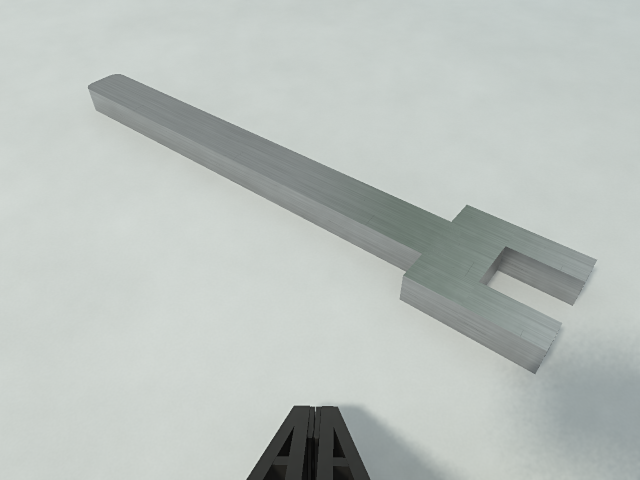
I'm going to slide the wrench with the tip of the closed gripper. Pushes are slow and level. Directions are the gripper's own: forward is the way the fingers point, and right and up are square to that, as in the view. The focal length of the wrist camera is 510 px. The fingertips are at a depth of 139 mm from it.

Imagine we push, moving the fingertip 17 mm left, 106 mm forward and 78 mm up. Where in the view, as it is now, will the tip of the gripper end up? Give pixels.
[289, 157]

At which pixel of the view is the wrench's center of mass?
[296, 182]

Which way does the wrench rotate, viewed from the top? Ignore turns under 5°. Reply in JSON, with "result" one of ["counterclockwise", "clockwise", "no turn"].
{"result": "no turn"}
